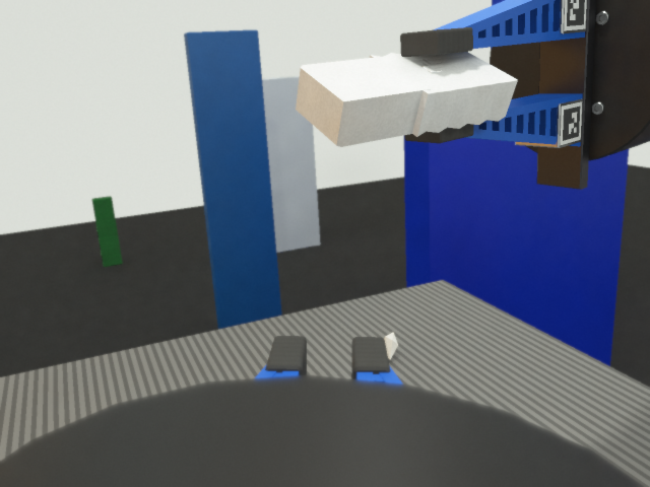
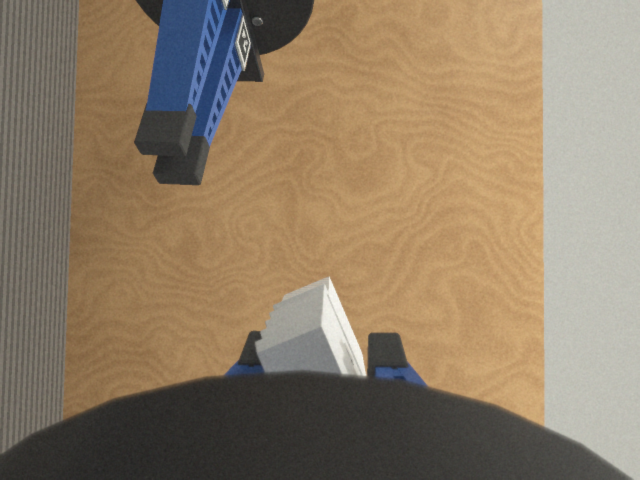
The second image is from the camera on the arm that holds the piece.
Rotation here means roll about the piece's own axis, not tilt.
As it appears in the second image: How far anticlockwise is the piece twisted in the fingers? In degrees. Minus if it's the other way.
+23
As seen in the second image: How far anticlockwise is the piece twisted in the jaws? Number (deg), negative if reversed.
+23
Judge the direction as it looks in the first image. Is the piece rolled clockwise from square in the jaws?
Yes
